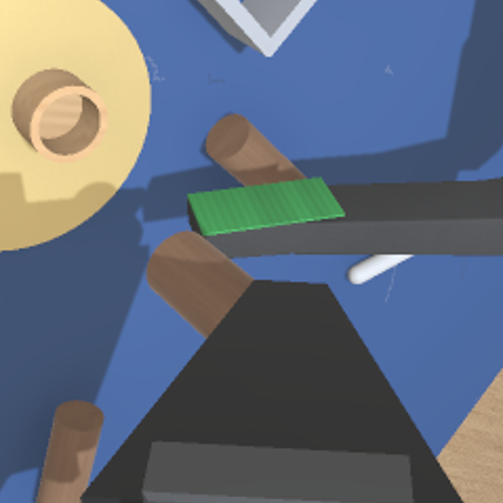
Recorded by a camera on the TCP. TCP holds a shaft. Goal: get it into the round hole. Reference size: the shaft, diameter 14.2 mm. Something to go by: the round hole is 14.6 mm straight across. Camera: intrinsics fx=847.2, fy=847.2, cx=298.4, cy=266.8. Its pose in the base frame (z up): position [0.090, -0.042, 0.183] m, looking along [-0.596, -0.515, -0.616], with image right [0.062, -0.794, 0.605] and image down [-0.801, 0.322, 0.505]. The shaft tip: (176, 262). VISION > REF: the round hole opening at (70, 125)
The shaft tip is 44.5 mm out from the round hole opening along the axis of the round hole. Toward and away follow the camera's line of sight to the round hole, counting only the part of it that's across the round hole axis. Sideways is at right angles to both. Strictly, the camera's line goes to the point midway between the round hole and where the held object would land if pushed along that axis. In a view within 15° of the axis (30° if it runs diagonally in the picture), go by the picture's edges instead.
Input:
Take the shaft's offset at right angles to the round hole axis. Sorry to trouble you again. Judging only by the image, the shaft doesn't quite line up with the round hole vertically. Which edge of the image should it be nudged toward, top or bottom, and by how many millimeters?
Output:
Top, 6 mm
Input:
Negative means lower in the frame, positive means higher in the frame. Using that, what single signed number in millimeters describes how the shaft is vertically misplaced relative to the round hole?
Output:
-6 mm
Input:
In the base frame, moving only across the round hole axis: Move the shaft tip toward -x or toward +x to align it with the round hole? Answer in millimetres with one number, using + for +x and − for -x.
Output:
10
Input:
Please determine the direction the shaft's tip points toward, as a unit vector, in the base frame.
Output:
[0.01, 0.06, -1.00]
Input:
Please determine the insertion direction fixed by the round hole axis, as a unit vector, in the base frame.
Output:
[0.00, 0.00, -1.00]
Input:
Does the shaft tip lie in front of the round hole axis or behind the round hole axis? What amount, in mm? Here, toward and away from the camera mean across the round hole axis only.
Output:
9 mm behind
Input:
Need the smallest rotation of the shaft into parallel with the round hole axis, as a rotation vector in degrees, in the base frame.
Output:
[-3, 1, 0]
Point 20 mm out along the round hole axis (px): (112, 164)
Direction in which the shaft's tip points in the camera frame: [-0.65, -0.49, 0.58]
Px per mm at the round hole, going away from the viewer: 3.9
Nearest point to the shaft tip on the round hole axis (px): (173, 219)
